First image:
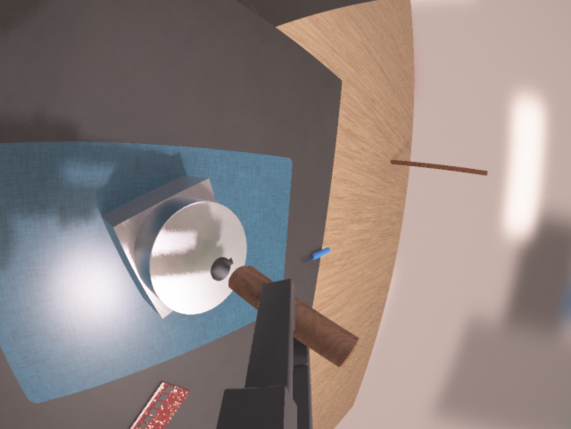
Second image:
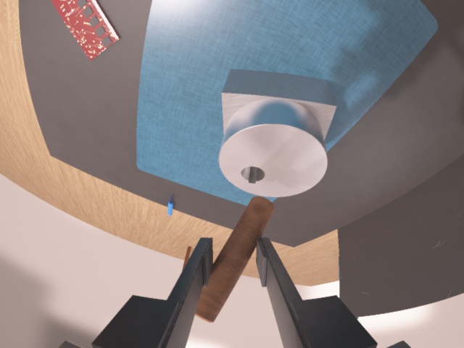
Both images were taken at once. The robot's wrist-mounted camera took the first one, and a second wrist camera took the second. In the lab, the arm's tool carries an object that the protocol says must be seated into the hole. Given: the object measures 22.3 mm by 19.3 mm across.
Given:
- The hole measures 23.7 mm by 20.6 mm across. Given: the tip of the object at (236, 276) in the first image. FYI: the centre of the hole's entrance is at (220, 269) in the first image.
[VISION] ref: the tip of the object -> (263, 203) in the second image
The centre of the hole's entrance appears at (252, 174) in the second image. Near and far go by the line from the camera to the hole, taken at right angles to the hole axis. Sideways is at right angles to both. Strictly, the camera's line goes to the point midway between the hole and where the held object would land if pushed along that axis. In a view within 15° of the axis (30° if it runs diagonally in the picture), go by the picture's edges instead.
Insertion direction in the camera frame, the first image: [-0.78, -0.16, 0.60]
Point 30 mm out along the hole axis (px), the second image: (249, 204)
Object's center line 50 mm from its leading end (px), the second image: (231, 261)
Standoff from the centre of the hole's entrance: 31 mm
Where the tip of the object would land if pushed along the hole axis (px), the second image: (265, 170)
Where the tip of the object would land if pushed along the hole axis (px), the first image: (210, 263)
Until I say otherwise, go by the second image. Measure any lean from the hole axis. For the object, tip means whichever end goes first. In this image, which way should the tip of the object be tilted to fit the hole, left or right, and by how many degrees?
Left, 20 degrees
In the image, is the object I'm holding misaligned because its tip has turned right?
Yes
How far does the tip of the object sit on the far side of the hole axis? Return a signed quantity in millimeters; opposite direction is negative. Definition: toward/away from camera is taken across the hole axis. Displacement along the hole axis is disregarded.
-6
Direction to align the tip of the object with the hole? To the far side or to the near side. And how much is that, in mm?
Far side, 6 mm
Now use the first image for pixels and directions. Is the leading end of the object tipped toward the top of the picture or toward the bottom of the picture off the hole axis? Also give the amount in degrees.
Up, 11°
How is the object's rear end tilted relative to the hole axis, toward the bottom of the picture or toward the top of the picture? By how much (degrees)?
Down, 11°
